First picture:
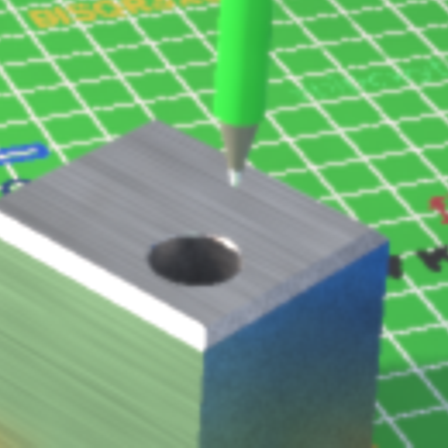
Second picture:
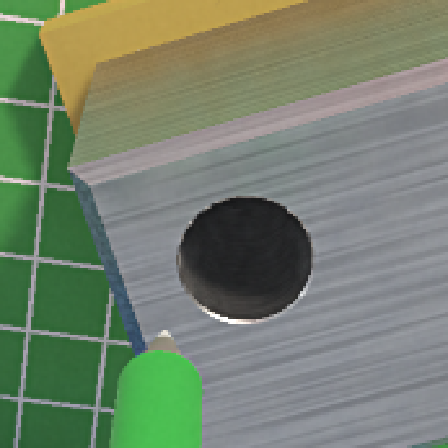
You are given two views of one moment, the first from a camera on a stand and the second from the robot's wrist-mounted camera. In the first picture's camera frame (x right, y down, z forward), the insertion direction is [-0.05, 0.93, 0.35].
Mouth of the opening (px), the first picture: (195, 259)
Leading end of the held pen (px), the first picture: (235, 185)
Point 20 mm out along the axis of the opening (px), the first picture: (202, 138)
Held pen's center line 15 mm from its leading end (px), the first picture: (241, 92)
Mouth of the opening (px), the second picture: (245, 260)
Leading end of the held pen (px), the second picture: (164, 333)
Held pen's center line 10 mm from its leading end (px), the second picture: (160, 380)
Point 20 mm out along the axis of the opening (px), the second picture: (248, 341)
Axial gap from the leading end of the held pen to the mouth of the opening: 16 mm
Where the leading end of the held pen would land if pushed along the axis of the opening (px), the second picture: (169, 268)
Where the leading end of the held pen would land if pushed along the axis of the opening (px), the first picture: (228, 284)
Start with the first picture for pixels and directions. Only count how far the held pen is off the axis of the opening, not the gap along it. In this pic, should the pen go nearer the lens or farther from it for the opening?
Farther
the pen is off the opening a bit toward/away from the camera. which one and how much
toward, 6 mm
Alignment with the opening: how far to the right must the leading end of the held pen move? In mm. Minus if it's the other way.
-5
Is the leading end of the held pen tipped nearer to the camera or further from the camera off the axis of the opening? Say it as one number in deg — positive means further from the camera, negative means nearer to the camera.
0
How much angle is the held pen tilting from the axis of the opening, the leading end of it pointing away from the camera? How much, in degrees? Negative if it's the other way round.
0
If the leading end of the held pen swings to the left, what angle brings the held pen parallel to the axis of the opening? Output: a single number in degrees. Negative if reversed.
0
